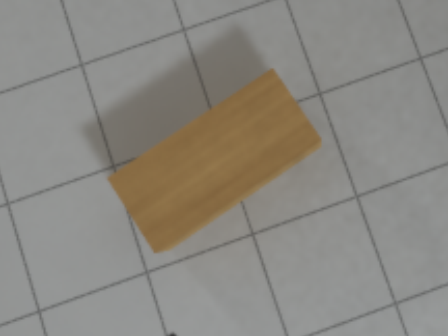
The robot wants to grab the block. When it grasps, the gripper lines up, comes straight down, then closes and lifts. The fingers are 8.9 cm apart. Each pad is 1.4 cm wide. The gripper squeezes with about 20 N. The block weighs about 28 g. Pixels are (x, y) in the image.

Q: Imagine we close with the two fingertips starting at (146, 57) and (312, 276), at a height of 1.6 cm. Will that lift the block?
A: Yes
